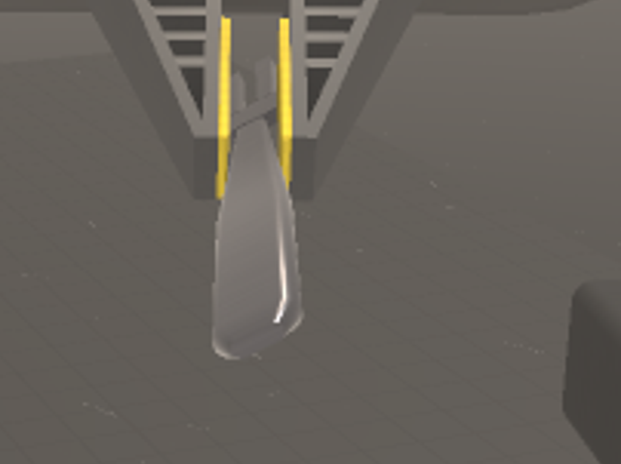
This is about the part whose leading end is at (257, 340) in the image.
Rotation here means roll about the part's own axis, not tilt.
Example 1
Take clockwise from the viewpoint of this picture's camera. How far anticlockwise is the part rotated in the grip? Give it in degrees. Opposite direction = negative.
29.4
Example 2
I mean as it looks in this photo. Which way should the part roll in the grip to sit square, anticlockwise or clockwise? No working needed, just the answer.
clockwise
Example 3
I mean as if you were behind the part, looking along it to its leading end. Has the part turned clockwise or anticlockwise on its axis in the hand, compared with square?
clockwise
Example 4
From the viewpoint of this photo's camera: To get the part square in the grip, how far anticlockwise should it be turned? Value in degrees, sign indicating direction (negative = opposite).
-29.4
